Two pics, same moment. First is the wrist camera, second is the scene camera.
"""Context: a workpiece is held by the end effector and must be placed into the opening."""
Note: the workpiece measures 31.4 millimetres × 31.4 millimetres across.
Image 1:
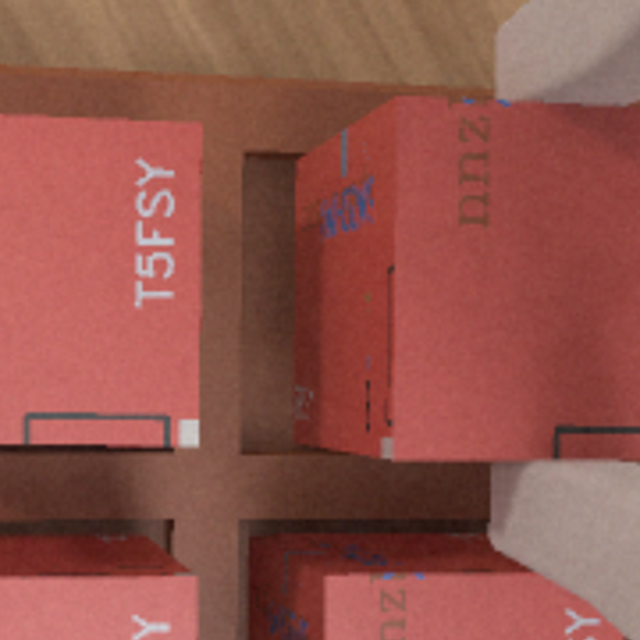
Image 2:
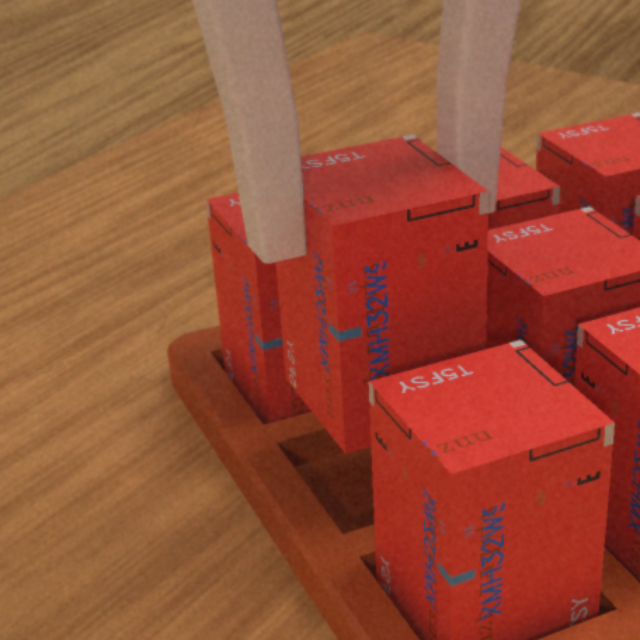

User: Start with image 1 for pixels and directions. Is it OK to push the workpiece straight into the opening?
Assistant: Yes. It's lined up and straight, so slide it straight in.
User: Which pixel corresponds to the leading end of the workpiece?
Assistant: [430, 304]
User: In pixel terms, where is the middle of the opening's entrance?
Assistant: [388, 306]
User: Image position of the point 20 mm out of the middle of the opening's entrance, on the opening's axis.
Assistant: [429, 299]
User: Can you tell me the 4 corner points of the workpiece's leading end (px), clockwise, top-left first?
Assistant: [296, 160], [565, 171], [561, 444], [292, 442]
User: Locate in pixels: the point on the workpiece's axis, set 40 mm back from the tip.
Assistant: [536, 287]
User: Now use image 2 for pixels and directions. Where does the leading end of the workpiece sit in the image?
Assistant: [383, 394]
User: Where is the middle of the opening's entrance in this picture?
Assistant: [385, 462]
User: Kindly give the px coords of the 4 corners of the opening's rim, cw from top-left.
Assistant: [276, 442], [422, 400], [500, 483], [342, 534]
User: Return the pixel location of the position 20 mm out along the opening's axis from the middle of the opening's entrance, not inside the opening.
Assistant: [383, 384]
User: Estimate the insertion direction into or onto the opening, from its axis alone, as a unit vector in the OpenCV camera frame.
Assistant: [-0.01, 0.84, 0.54]
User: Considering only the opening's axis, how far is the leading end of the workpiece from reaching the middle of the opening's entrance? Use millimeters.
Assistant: 17 mm
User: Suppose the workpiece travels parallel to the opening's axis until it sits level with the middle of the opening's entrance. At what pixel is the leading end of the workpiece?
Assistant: [385, 459]
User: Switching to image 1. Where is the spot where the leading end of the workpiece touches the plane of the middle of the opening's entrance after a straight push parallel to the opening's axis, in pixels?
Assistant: [396, 309]
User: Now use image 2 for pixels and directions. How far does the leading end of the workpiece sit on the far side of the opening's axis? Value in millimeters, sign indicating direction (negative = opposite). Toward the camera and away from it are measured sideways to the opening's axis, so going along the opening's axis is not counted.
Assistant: 1
